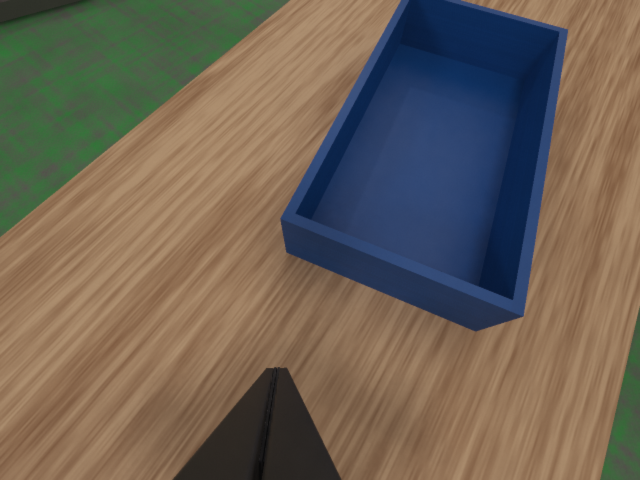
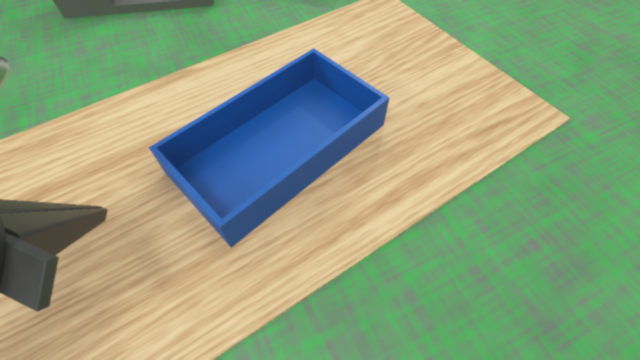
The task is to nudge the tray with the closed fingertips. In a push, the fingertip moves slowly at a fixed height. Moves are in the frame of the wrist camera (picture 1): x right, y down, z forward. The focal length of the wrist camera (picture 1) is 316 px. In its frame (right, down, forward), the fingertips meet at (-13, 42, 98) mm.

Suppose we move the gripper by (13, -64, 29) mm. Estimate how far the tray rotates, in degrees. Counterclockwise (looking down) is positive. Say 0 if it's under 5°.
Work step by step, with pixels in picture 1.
The push goes from (277, 376) to (319, 186).
In picture 1, it goes mostly up.
The center of mass is at (433, 140). Projected to the push's height, it's at (444, 119).
The push's line passes left of the center of mass.
Pushing up, left of the center of mass, turns it clockwise.
Answer: -9

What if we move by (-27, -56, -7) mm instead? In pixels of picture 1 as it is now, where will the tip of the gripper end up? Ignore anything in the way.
(178, 192)

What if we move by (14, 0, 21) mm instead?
(322, 352)

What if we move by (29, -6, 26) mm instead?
(359, 333)
